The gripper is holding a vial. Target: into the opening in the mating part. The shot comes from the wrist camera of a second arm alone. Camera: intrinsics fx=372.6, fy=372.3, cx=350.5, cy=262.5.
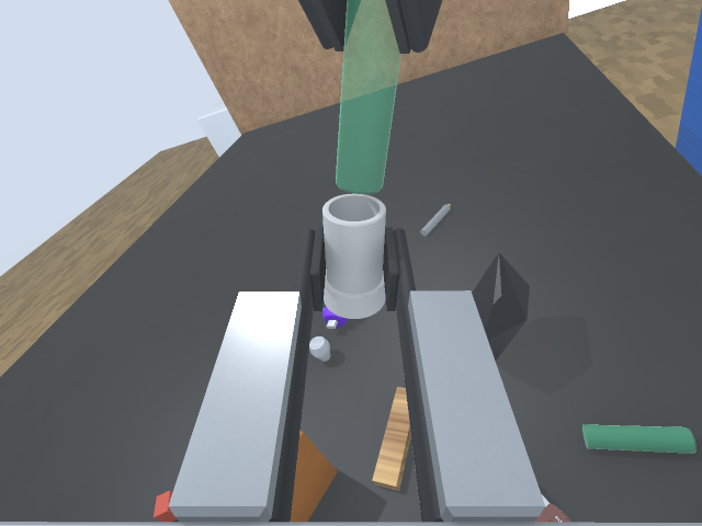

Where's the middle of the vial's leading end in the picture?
[358, 186]
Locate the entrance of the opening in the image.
[354, 207]
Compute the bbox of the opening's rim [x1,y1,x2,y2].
[328, 195, 379, 221]
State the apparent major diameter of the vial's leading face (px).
43 px
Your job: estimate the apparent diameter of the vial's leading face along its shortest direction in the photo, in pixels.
16 px
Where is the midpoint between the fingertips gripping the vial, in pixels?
[380, 26]
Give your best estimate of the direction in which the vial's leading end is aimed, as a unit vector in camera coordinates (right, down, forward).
[-0.08, 0.83, 0.55]
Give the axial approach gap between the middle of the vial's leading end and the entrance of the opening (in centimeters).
0.4 cm
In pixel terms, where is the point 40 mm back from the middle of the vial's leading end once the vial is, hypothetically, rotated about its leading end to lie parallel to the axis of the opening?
[359, 28]
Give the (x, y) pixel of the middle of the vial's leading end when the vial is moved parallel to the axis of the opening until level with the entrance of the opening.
[358, 197]
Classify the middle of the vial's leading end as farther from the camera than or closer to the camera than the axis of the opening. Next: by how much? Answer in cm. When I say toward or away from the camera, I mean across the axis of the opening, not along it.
Farther, 0.6 cm
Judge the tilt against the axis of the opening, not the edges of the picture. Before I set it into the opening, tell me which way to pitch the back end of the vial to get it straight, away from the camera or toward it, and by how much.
Toward the camera by 5°
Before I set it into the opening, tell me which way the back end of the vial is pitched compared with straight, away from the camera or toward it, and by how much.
Away from the camera by 5°
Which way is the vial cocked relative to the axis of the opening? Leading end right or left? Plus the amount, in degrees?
Left, 5°
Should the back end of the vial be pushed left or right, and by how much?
Left, 5°
